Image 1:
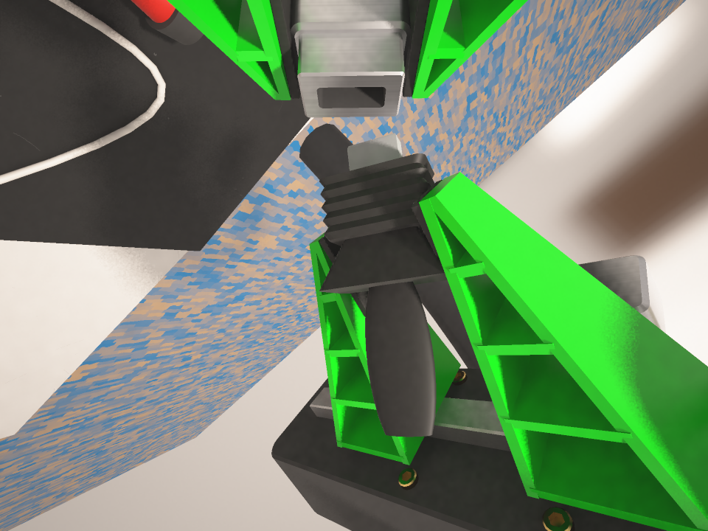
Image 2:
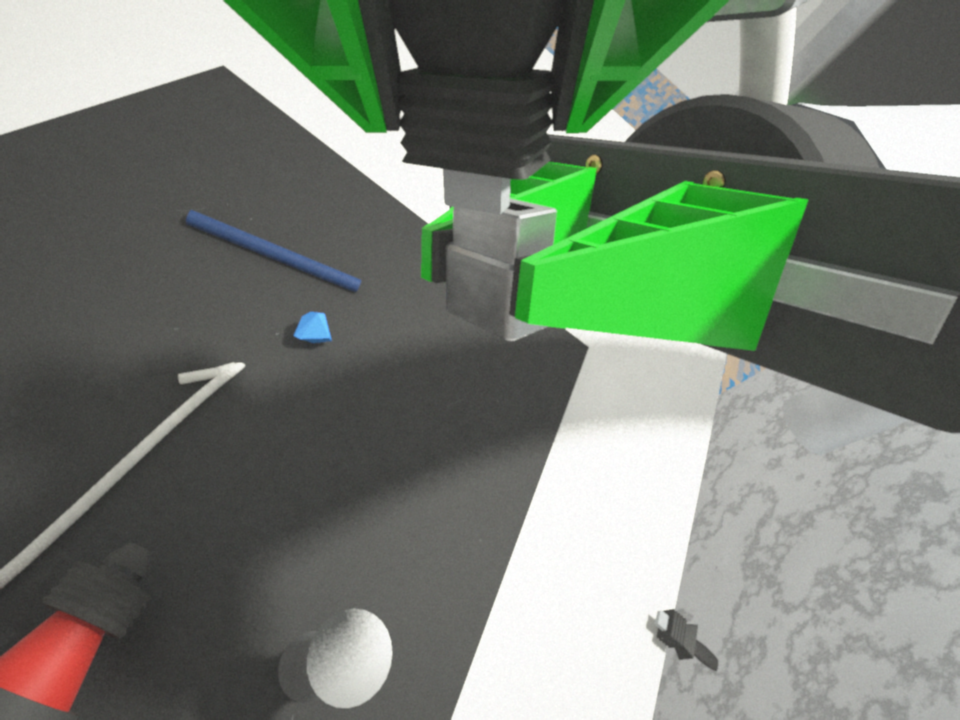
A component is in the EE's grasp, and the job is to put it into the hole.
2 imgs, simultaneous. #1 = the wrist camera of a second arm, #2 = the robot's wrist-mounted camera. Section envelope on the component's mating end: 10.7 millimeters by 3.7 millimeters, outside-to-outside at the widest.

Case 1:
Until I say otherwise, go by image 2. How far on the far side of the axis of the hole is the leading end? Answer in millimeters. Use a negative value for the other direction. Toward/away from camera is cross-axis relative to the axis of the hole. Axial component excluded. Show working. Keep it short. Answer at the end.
Image 2: leading end at [476, 206], hole at [503, 204]
Image 1: leading end at [373, 143], hole at [351, 97]
Let g be the gap along the axis, d the offset away from image 2's camera, and s the offset to the right in image 2
s ≈ -5.0 mm
In image 2 it looks -0.6 mm out along the axis: 0.98 g + 0.19 d = -0.6
In image 1 it looks 4.5 mm across the axis (right is positive): -0.71 d + 0.7 s = 4.5
Solving: g = 1.6 mm, d = -11.3 mm
So: -11.3
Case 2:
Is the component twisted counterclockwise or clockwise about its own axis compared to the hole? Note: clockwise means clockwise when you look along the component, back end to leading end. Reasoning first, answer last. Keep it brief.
Across its leading end, its midline runs from [450, 202] to [503, 211]
Matched to the hole, that would run from [457, 199] to [497, 214]
So it's rolled about 22° counterclockwise
So: Counterclockwise
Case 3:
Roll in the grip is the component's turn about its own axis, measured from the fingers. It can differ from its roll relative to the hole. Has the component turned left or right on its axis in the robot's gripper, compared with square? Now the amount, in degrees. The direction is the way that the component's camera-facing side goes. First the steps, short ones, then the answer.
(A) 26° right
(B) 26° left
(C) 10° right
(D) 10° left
Across its leading end, its midline runs from [450, 202] to [503, 211]
Square in the fingers, that would run from [446, 206] to [505, 206]
So it's rolled about 26° left
So: B
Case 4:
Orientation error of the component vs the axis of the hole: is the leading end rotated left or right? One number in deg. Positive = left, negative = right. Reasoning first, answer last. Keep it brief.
Leading end at [476, 206]
20 mm back along its center line: [476, 73]
If it were straight, that would be at [479, 72]
The difference has a component of 3.2 px left
At about 6.67 px/mm, that's 3.2 / 6.67 = 0.5 mm
Its back end leans asin(0.5 / 20) = 1° that way, so its leading end points right
So: -1
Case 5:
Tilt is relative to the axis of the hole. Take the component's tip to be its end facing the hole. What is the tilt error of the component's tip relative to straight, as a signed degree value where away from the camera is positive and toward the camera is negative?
+9°
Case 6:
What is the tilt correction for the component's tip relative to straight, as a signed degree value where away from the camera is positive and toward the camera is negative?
-9°
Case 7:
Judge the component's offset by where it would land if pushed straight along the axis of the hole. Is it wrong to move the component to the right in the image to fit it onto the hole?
No
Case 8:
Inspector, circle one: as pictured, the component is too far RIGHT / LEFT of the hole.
Left
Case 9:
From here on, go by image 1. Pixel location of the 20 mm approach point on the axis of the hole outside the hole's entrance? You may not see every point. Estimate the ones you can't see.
[352, 198]
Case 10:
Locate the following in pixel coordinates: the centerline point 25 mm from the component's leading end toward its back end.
[387, 260]
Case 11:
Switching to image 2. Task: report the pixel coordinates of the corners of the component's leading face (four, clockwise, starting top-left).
[445, 205], [454, 199], [507, 207], [499, 214]
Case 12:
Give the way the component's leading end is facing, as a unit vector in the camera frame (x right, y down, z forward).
[0.00, 0.80, 0.60]
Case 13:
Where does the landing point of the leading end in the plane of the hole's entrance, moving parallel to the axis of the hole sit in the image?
[476, 216]
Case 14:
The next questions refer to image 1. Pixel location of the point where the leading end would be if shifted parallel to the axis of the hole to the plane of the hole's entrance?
[373, 136]
